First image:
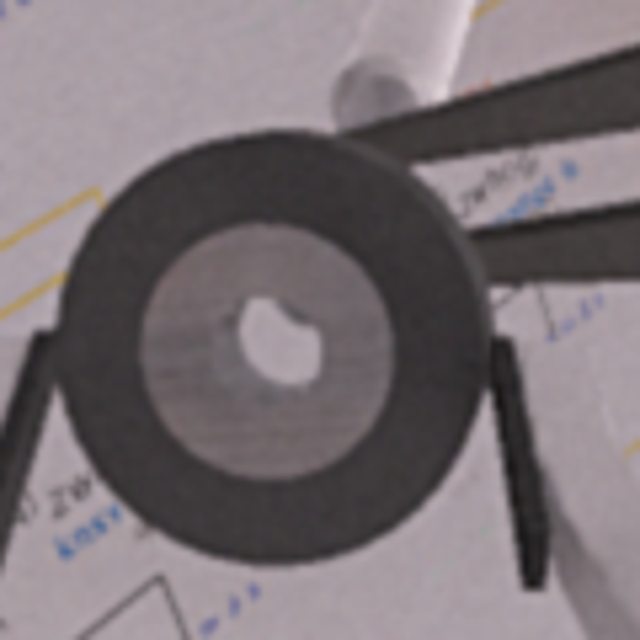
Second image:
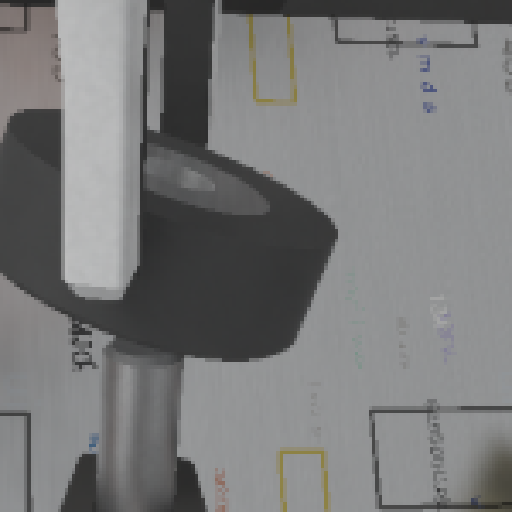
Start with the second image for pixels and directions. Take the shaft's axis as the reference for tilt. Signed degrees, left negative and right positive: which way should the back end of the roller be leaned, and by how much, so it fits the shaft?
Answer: -16°
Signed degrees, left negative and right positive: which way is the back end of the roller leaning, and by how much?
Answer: +16°
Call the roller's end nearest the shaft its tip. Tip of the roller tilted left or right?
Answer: Left
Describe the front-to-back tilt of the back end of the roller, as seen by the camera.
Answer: Leaning toward the camera
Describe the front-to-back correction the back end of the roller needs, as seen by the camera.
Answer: Leaning away from the camera
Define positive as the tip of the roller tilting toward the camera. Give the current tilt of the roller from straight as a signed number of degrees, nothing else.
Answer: -2
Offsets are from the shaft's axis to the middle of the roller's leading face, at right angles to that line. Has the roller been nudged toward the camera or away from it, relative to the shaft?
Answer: Away from it
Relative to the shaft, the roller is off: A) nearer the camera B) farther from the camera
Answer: B
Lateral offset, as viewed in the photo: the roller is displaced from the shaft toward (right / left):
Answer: Left
